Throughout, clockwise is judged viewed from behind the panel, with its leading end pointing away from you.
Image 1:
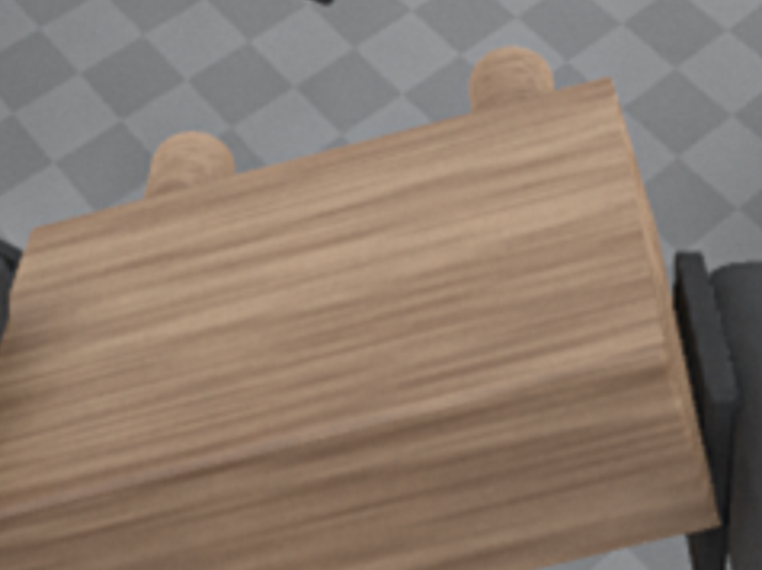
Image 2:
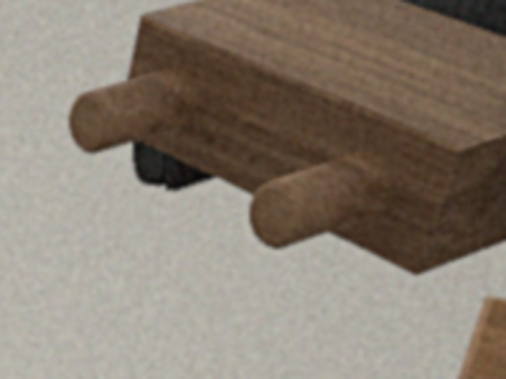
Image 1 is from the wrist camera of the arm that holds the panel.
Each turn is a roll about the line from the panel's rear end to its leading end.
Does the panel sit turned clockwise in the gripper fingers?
No
